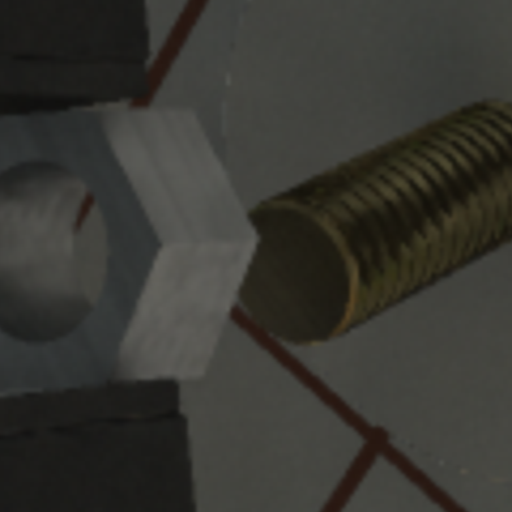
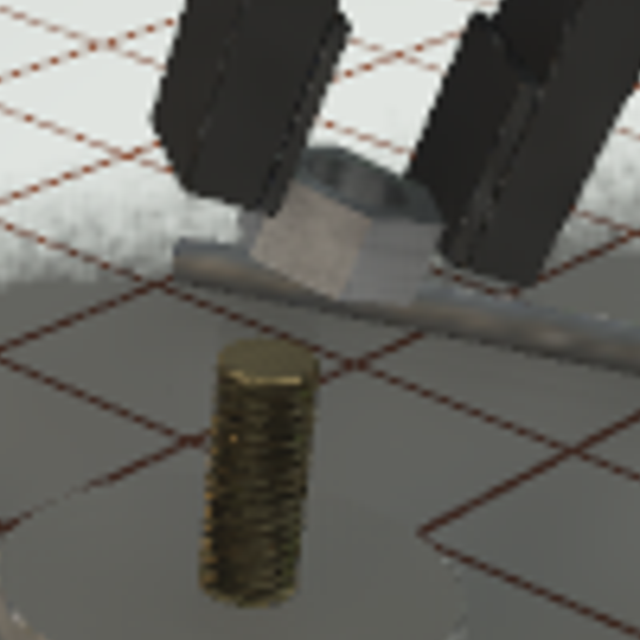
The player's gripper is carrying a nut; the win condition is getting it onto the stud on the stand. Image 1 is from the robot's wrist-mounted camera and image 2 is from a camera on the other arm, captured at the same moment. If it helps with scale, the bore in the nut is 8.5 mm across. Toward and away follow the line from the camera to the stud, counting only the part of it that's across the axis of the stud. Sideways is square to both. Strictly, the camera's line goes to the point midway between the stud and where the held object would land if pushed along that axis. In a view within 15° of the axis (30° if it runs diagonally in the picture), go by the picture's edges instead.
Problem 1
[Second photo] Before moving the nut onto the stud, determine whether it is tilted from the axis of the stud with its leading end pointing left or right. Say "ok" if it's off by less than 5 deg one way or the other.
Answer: Left

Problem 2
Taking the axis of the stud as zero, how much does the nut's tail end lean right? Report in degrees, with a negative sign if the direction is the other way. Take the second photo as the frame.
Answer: 15

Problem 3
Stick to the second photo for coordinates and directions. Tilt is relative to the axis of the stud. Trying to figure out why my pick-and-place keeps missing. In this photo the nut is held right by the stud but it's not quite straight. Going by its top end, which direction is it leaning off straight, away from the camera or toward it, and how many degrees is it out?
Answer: Away from the camera, 4°

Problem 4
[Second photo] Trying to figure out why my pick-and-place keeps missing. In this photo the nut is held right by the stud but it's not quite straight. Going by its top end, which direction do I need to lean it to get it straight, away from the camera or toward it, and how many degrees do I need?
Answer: Toward the camera, 4°

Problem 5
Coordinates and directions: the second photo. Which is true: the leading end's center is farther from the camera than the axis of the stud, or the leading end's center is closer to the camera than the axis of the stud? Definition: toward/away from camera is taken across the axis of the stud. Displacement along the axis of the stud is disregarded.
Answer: Farther
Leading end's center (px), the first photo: (141, 245)
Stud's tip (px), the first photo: (289, 275)
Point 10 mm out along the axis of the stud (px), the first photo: (157, 342)
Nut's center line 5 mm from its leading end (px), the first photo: (65, 250)
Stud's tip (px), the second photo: (269, 357)
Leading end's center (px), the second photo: (322, 264)
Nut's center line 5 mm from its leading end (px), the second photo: (347, 203)
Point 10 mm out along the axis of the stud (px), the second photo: (282, 231)
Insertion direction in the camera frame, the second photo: [-0.06, 0.85, 0.52]
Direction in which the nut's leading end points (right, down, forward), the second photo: [-0.33, 0.82, 0.47]
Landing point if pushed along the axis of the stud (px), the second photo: (313, 342)
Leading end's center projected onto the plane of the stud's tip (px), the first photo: (225, 206)

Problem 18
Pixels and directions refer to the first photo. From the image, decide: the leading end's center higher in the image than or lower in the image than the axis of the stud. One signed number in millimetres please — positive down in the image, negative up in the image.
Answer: -4.5

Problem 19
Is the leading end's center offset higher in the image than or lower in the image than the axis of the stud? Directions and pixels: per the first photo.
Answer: Higher
